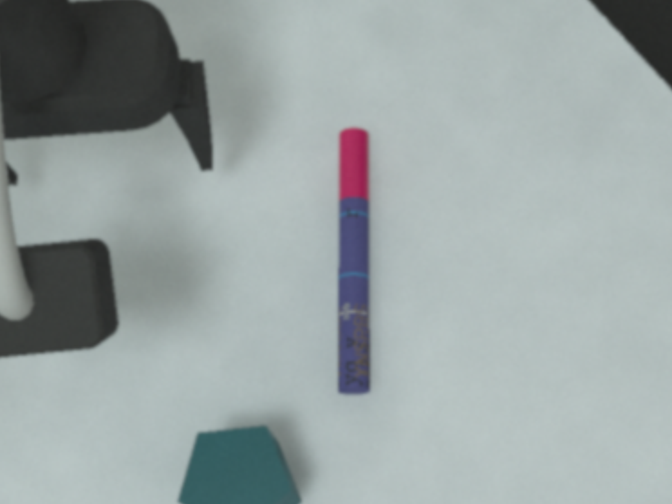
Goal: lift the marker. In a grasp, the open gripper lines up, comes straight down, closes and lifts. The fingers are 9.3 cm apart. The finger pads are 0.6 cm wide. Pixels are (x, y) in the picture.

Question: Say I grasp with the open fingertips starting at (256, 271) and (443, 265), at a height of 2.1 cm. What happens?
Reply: The fingers miss it, and close on air.
